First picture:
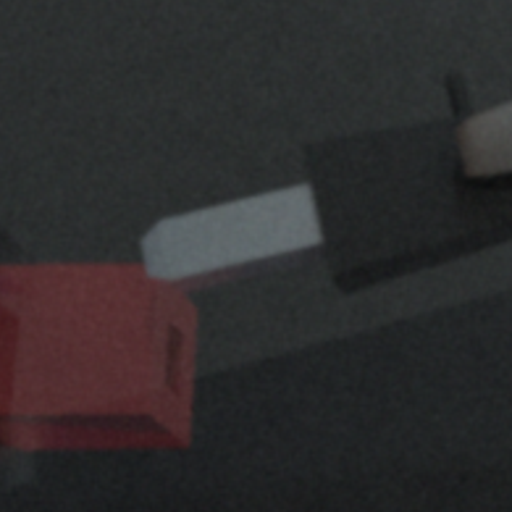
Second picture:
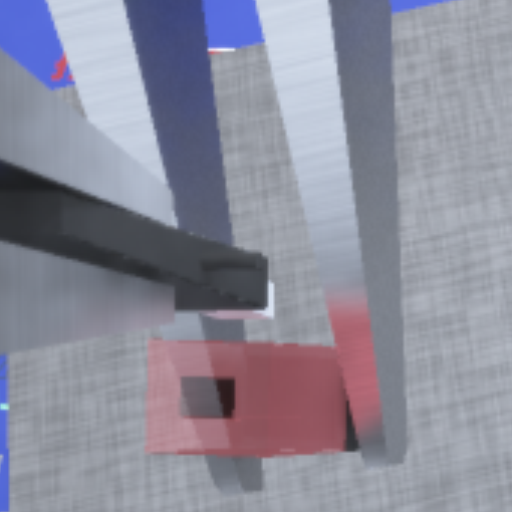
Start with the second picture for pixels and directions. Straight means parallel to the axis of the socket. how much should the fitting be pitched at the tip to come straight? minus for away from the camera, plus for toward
+12.6°
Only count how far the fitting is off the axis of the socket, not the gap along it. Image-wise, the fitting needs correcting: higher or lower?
Lower
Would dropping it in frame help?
Yes
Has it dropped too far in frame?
No
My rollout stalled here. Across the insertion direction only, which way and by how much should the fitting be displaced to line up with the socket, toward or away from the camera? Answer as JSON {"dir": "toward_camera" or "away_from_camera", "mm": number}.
{"dir": "away_from_camera", "mm": 4.8}
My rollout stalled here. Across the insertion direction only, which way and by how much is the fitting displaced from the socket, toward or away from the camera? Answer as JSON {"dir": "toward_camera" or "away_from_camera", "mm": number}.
{"dir": "toward_camera", "mm": 4.8}
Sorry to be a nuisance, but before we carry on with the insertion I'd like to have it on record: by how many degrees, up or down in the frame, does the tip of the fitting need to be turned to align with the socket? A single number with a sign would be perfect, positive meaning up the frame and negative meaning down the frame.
+4.3°
